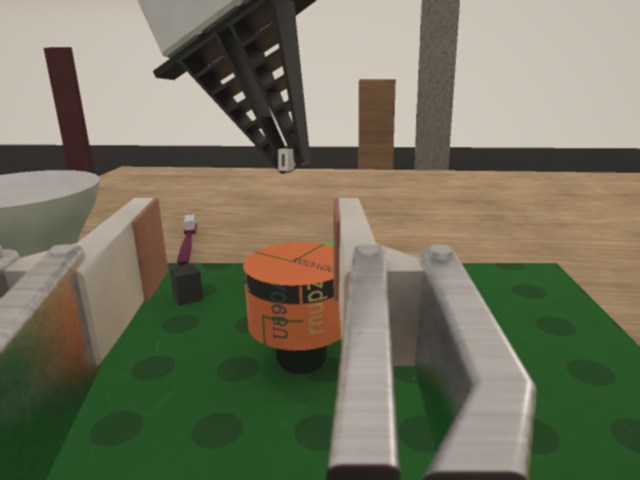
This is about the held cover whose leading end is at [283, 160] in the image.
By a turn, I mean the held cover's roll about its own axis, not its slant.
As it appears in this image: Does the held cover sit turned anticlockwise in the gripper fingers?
no
